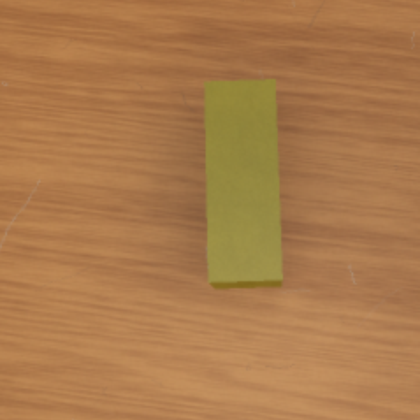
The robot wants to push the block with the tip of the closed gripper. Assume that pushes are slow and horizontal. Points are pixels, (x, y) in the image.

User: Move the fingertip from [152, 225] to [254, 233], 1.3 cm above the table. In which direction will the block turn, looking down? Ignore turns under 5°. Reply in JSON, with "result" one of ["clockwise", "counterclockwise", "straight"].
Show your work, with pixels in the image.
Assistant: In the image, it goes mostly right.
The center of mass is at [244, 187].
The push's line passes below the center of mass.
Pushing right, below the center of mass, turns it counterclockwise.
Answer: {"result": "counterclockwise"}
